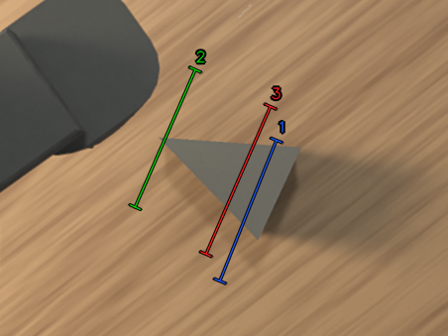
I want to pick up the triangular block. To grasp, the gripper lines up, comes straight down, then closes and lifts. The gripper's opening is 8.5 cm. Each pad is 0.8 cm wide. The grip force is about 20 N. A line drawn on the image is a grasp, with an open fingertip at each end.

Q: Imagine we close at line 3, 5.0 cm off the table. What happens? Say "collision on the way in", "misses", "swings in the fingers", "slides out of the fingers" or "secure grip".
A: misses
